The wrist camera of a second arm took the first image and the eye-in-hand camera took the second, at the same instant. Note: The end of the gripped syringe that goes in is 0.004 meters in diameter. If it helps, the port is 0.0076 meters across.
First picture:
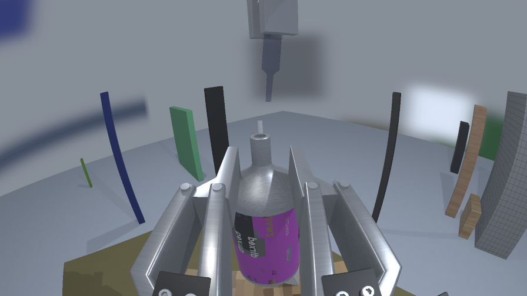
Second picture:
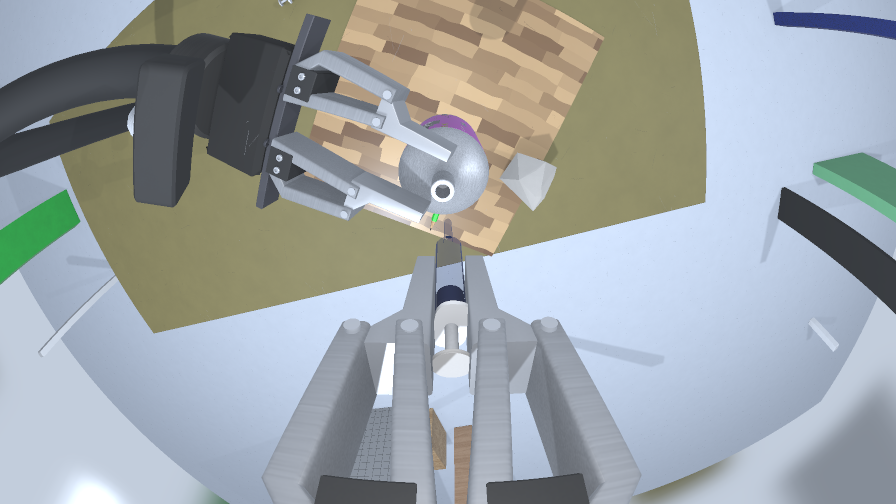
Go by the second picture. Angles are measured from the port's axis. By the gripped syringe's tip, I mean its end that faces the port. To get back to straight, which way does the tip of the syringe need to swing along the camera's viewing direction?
Away from the camera
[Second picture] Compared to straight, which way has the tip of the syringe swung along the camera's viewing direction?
Toward the camera
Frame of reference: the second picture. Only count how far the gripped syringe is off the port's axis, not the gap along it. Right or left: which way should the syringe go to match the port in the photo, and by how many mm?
Left, 2.7 mm
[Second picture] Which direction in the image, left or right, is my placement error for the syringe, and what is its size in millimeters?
Right, 2.7 mm
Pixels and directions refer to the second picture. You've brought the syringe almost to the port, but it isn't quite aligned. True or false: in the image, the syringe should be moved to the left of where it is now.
True
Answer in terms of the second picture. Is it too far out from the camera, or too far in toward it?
Too far out from the camera, 8.0 mm.
